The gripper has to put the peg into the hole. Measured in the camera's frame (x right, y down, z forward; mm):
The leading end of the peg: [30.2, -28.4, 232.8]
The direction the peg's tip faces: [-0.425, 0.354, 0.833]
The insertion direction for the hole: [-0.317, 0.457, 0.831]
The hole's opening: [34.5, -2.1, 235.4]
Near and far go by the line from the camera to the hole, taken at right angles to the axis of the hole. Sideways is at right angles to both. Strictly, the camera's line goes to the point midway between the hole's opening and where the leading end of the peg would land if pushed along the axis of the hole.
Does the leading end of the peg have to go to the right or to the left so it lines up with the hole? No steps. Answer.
Right
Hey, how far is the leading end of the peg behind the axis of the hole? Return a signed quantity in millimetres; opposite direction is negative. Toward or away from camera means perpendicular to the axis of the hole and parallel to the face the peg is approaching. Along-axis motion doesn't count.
12.2
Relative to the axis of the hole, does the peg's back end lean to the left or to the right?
Right
